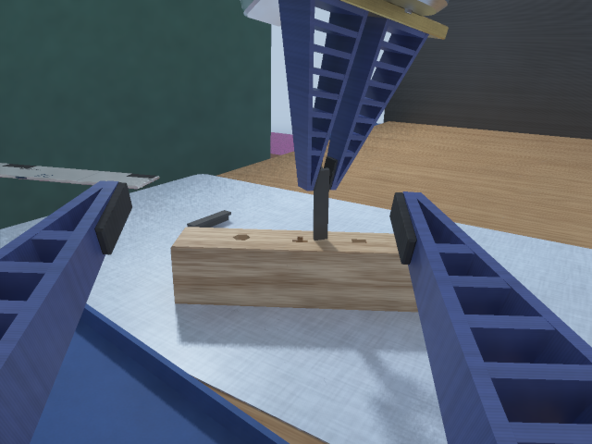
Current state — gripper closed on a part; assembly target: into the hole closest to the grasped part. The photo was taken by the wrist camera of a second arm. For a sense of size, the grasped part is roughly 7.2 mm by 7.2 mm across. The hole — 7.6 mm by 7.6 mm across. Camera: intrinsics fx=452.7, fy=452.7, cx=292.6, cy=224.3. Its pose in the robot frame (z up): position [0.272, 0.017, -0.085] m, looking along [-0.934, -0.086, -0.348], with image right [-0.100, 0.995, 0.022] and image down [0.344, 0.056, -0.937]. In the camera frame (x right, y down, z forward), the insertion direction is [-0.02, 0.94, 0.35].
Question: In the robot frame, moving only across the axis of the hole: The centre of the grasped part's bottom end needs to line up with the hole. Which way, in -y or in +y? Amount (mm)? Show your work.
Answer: Move right ≈ -9.8 mm, along [-0.05, 1.00, 0.00]
Move away from the camera ≈ -2.5 mm, along [-1.00, -0.05, 0.00]
y: -9.8 × 1.0 + -2.5 × -0.05 = -9.7 mm
Final answer: -y, 9.7 mm
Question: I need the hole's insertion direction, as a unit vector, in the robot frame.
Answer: [0.00, 0.00, -1.00]
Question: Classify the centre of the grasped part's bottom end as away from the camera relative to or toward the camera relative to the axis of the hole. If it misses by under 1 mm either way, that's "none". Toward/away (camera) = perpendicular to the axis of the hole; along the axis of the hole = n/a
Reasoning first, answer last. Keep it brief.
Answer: Tip at [319, 236], hole at [300, 239]
Gap along the axis ≈ 1.1 mm
Pushed straight in, it lands at [319, 238]
Its miss has a component of 1.8 px away from the camera
Scale that way ≈ 0.72 px/mm
Offset = 1.8 / 0.72 = 2.5 mm
Final answer: Away
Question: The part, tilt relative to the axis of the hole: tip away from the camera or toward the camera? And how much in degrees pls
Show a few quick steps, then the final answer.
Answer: If it were straight, the part would be seen about 68° from end-on
It's seen about 57° from end-on
Its top leans 68 - 57 = 11° toward the camera, so its tip points away from the camera
Final answer: Away, 11 deg
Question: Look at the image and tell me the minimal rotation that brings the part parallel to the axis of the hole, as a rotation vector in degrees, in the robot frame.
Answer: [-1, -11, 0]
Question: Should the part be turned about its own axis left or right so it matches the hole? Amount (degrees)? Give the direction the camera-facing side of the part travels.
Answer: Unclear from this view: somewhere between 30 deg left and 4 deg right. I'd look again from closer, or from another side.
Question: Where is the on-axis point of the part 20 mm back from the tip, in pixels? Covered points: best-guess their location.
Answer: [319, 202]
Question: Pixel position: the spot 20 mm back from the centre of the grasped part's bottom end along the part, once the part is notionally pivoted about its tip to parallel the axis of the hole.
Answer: [320, 199]
